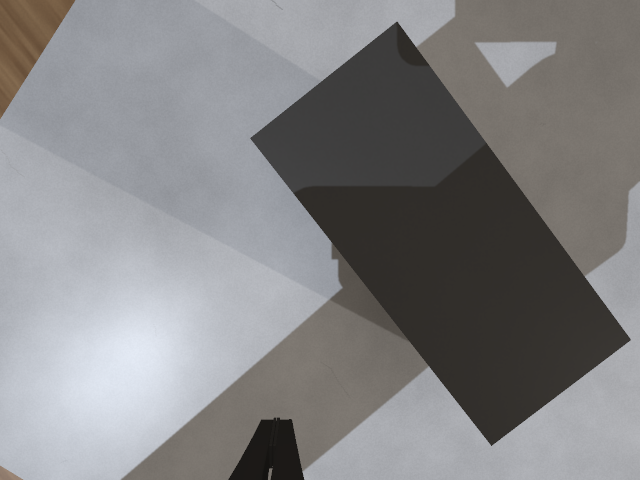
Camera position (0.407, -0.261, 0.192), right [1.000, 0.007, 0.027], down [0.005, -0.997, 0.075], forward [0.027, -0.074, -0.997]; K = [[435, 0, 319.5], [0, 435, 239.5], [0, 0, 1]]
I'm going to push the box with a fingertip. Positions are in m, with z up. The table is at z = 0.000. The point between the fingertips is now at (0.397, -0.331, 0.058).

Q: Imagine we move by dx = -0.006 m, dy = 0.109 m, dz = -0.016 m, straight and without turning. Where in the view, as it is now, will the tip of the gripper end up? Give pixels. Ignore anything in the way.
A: (263, 90)

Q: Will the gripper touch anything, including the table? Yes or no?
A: Yes

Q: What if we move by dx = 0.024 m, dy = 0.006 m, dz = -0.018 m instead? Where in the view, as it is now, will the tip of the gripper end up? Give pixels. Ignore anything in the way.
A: (346, 385)

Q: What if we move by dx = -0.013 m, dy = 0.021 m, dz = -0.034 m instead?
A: (250, 332)

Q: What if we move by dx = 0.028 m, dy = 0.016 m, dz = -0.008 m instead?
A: (362, 370)
